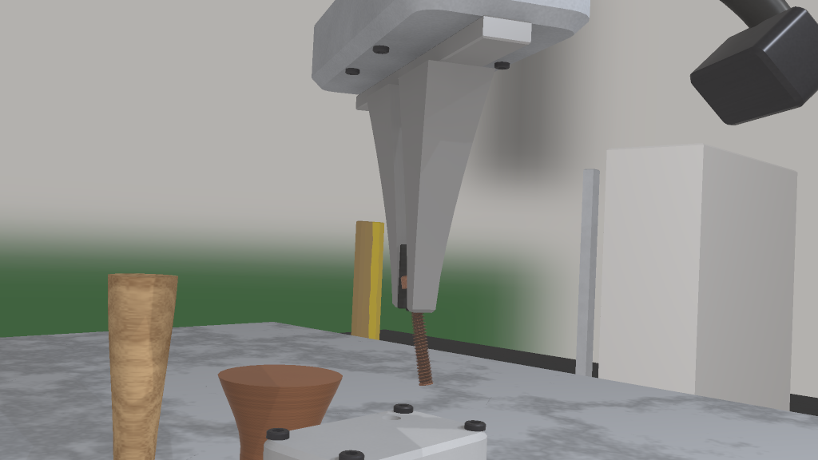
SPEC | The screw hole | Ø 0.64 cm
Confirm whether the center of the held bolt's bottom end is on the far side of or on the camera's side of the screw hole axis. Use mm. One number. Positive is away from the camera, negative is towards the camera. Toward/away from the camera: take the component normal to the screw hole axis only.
4
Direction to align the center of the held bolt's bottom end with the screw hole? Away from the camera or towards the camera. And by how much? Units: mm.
4 mm towards
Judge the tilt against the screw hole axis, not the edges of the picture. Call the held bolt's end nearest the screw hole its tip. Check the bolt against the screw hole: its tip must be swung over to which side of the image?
Left
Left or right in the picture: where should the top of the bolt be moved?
Right
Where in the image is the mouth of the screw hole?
(391, 417)
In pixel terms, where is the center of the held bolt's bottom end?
(426, 384)
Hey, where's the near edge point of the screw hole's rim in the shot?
(390, 420)
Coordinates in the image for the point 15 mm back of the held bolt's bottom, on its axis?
(420, 338)
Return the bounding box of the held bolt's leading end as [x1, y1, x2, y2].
[418, 383, 433, 385]
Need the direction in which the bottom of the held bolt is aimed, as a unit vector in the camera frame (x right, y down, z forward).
[0.13, 0.99, -0.08]
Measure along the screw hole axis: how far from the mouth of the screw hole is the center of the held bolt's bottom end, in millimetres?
10 mm
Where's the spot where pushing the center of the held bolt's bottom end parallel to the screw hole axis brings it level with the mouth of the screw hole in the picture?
(424, 416)
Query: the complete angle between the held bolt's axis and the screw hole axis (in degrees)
10.4
